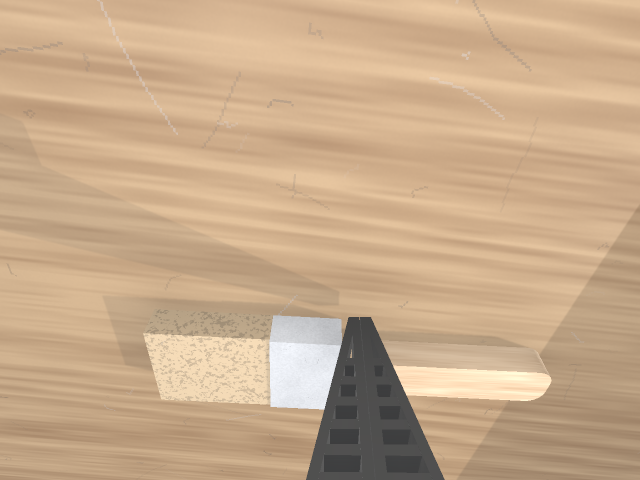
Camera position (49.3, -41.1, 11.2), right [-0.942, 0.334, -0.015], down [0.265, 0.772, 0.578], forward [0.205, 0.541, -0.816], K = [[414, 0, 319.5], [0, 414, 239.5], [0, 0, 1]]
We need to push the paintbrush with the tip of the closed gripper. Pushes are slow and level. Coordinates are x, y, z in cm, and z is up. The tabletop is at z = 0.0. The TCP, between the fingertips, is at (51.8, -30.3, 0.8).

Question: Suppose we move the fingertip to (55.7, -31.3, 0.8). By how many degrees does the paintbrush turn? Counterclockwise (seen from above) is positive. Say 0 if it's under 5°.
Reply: 0

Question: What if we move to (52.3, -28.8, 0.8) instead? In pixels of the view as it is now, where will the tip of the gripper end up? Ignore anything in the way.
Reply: (359, 353)

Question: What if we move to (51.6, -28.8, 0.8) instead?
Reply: (376, 348)
